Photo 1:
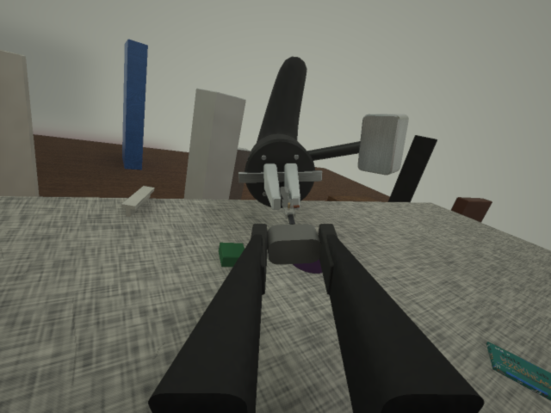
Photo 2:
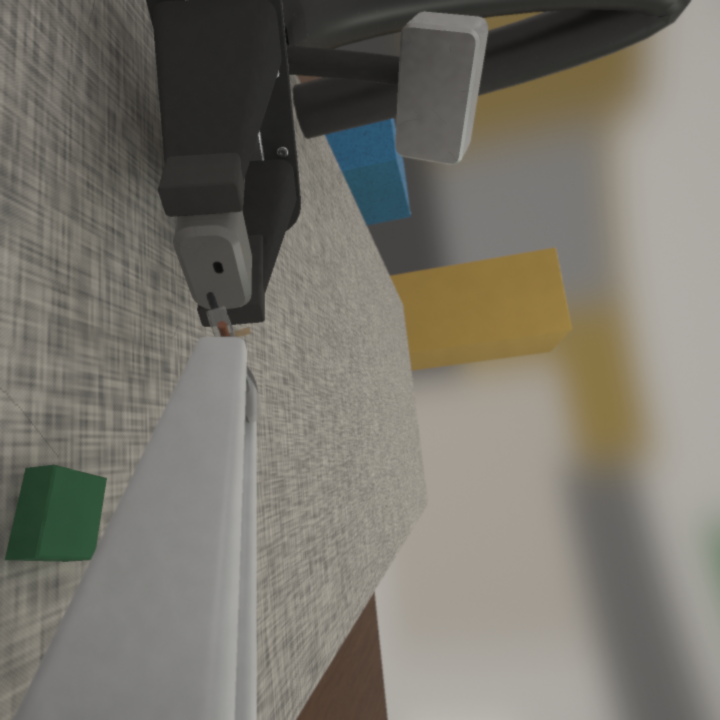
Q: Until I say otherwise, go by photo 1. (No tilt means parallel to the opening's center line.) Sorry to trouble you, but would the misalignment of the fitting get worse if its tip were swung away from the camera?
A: Yes
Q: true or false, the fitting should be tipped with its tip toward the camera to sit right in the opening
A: true
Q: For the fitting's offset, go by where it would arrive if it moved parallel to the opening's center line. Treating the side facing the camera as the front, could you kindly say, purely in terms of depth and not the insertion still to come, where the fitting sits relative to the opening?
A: Behind it
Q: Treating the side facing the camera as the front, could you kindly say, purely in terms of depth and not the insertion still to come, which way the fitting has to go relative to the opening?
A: Toward the front
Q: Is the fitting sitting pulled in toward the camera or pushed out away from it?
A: Pushed out away from the camera, 1 mm.
